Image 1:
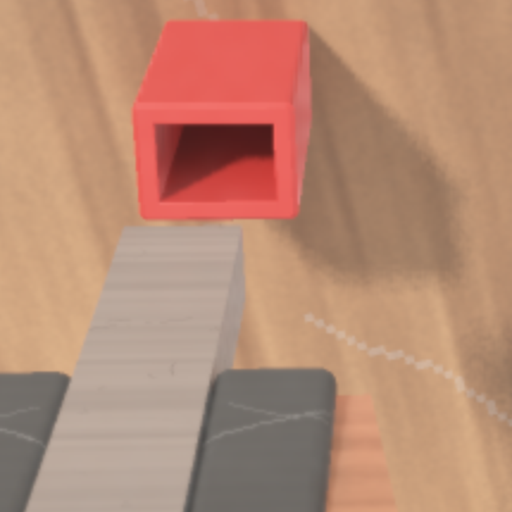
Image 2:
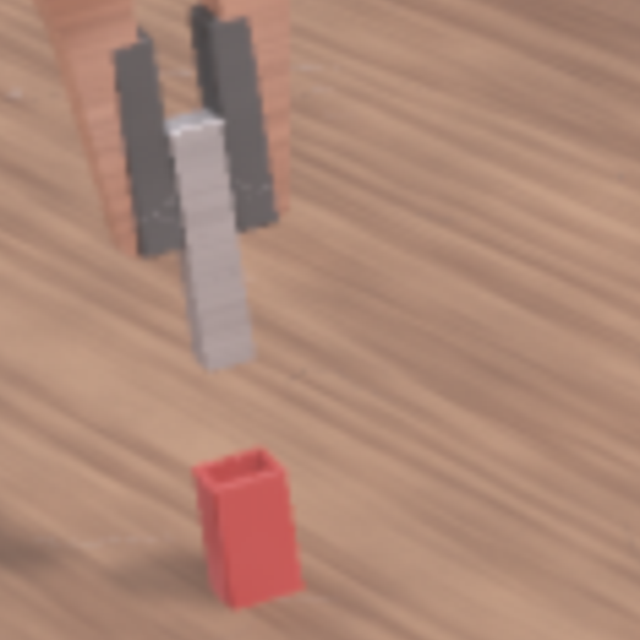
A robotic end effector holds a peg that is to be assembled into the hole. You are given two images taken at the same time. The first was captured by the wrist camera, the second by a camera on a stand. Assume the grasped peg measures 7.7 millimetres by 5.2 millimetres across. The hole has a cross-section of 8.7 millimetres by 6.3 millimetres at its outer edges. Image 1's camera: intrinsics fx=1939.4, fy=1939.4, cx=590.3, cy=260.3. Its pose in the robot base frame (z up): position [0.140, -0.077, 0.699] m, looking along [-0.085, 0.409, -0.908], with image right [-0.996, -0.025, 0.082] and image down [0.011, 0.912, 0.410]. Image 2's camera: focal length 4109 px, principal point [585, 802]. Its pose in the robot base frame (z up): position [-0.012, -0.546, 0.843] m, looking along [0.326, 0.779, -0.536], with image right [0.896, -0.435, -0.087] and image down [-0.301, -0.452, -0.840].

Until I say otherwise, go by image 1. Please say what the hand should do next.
It's lined up and straight, so slide it straight in.
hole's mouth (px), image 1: [215, 163]
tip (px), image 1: [185, 260]
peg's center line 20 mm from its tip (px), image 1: [148, 404]
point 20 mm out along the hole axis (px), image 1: [187, 275]
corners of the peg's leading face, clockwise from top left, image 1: [124, 225], [242, 224], [246, 295], [130, 296]
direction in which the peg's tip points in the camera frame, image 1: [-0.08, -0.41, 0.91]
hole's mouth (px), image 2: [238, 466]
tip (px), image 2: [224, 360]
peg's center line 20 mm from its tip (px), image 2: [206, 236]
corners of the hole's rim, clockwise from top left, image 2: [203, 466], [257, 450], [273, 467], [219, 483]
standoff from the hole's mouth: 1.8 cm
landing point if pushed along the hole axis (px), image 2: [240, 466]
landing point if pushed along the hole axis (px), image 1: [211, 163]
